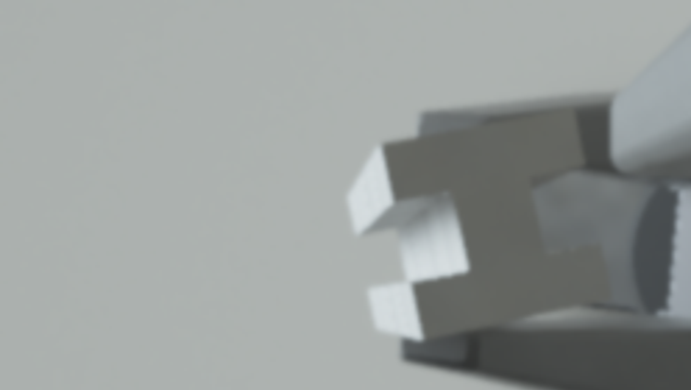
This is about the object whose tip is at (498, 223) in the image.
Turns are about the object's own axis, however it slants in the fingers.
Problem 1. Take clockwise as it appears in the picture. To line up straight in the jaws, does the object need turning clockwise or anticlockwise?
Clockwise

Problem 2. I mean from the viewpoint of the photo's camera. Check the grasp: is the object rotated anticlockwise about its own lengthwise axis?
Yes

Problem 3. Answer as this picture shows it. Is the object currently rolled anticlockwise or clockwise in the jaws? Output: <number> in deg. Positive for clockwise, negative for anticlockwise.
-16
